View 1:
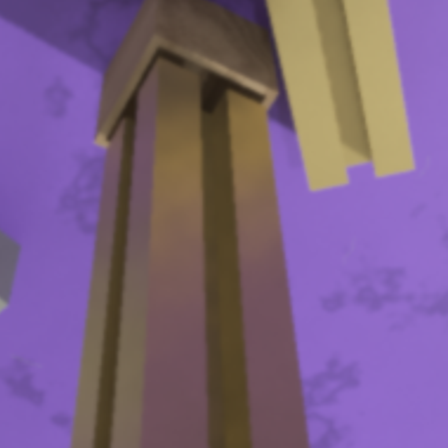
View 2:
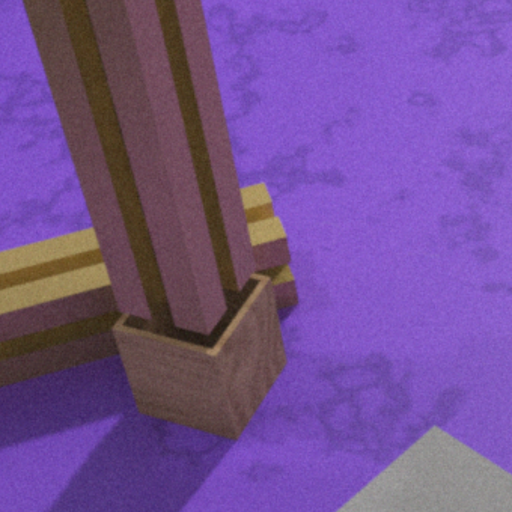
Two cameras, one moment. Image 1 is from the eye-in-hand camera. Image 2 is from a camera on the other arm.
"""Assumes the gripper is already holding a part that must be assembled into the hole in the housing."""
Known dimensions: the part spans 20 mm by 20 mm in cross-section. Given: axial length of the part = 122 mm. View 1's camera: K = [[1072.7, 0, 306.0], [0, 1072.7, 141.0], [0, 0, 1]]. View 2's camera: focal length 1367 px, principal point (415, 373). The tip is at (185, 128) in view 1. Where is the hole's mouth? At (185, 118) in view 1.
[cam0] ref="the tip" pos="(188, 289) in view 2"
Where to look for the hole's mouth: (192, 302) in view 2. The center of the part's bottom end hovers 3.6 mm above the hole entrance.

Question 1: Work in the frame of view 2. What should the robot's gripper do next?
It's lined up and straight, so slide it straight in.
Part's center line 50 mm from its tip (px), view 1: (185, 324)
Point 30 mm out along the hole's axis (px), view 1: (185, 219)
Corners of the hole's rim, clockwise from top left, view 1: (158, 45), (267, 95), (210, 185), (104, 140)
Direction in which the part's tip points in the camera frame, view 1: [-0.10, -0.52, 0.85]
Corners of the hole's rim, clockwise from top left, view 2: (172, 258), (260, 280), (212, 349), (121, 325)
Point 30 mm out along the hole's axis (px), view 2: (161, 184)
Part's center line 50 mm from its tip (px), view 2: (133, 77)
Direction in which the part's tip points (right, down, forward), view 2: [0.07, 0.69, 0.73]
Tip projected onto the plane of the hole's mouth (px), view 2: (192, 302)
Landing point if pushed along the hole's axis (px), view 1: (185, 118)
